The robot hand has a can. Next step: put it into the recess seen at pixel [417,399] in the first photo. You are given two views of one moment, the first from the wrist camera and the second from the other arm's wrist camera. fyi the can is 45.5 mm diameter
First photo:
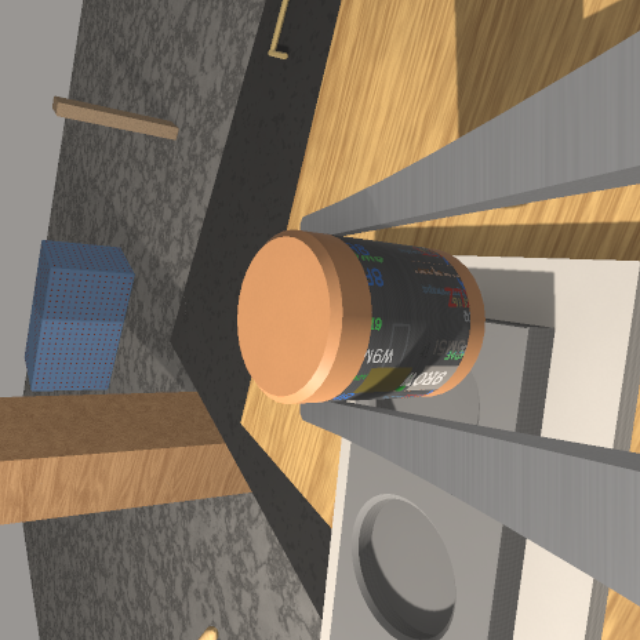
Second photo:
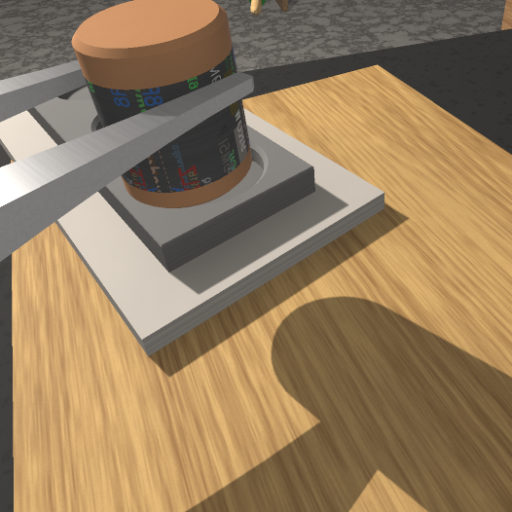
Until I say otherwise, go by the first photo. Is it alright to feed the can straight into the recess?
No. Shift the can 2.59 cm toward the bottom of the picture and 2.67 cm further from the camera. Then slide it straight in.
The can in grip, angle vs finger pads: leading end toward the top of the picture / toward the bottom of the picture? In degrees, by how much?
Down, 2°
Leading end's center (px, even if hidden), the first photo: (424, 322)
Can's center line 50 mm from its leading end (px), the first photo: (295, 317)
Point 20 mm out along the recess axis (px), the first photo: (376, 401)
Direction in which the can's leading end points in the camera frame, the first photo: [0.85, 0.03, 0.52]
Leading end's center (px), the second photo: (189, 170)
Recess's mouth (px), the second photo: (207, 167)
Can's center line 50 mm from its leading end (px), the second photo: (153, 36)
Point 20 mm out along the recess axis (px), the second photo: (199, 128)
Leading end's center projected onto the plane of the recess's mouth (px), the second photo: (201, 221)
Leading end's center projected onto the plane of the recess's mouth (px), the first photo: (476, 324)
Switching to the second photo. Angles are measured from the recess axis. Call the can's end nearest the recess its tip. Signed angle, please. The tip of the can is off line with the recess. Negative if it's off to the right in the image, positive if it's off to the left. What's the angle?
-2°
